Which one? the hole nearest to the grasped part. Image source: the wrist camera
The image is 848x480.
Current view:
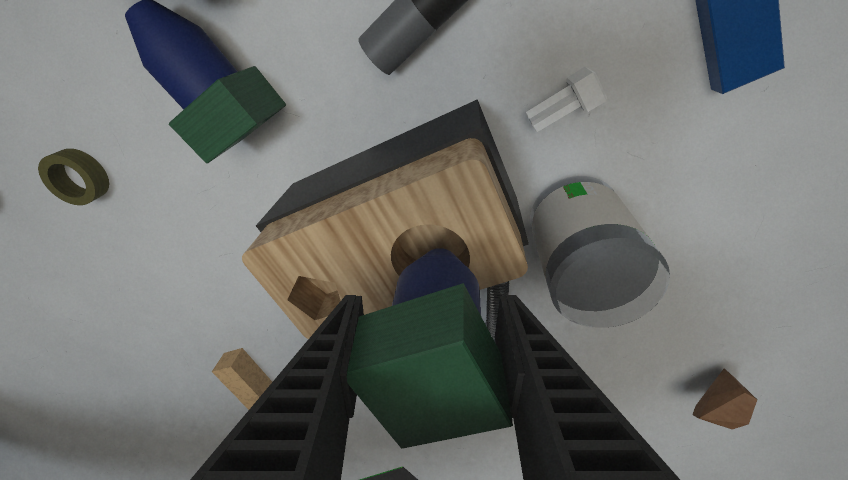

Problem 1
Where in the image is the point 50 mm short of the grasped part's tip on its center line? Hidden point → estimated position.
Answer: [430, 374]
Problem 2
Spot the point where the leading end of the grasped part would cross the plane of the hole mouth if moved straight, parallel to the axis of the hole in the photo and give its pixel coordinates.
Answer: [440, 262]
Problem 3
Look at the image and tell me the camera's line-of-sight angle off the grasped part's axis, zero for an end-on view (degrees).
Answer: 35 degrees
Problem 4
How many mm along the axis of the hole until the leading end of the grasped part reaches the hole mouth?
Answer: 0.1 mm
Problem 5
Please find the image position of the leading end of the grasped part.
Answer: [440, 262]
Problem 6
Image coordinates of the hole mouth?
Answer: [430, 258]
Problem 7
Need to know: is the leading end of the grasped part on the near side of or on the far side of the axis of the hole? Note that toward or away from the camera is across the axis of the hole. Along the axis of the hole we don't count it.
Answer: far side
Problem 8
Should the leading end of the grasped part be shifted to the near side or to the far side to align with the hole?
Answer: near side
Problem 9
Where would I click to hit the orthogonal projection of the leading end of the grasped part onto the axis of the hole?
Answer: [430, 259]
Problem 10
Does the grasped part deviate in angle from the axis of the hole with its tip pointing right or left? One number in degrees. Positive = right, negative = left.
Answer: 0
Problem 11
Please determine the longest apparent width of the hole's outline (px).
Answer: 79 px
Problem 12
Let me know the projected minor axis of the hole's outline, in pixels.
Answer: 65 px
